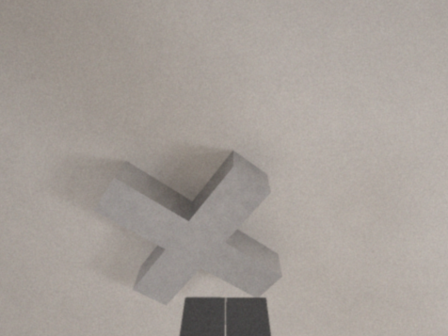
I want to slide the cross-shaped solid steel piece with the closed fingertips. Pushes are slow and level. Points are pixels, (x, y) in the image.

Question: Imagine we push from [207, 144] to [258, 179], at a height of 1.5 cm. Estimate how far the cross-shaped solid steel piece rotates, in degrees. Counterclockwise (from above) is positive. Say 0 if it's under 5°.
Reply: -19
